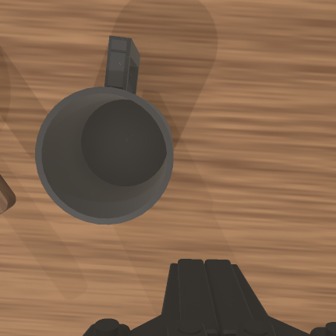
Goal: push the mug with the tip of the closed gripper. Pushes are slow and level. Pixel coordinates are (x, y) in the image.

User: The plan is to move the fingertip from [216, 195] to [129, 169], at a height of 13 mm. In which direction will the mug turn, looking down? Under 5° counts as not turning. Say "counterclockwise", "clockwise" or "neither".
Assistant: clockwise
